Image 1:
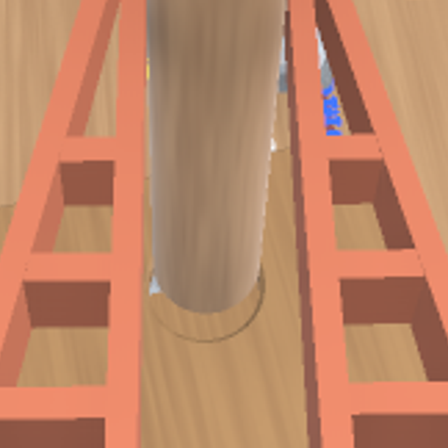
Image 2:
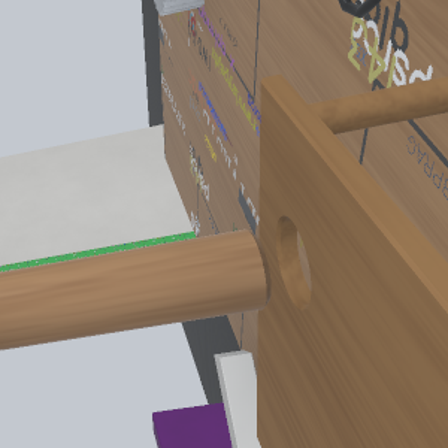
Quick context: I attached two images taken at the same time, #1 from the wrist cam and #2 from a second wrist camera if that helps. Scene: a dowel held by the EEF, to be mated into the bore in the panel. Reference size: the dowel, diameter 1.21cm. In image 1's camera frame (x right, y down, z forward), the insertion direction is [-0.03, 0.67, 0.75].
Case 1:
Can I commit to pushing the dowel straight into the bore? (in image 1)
Yes. It's lined up and straight, so push it straight in.
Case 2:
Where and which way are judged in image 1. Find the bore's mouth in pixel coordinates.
[204, 283]
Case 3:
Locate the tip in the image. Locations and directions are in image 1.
[206, 265]
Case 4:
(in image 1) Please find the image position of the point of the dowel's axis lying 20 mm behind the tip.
[209, 178]
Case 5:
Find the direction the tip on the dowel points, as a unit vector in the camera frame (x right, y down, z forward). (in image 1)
[-0.03, 0.67, 0.74]
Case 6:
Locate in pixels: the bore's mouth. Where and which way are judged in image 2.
[292, 262]
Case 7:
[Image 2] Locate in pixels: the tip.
[259, 268]
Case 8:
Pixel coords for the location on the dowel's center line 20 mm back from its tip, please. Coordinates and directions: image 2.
[122, 290]
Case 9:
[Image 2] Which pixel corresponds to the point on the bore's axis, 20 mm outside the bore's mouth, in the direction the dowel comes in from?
[153, 286]
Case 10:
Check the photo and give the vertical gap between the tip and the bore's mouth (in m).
0.0047
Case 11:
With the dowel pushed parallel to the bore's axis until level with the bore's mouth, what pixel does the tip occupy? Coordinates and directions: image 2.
[292, 262]
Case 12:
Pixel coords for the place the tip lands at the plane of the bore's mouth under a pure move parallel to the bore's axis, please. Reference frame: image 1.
[205, 283]
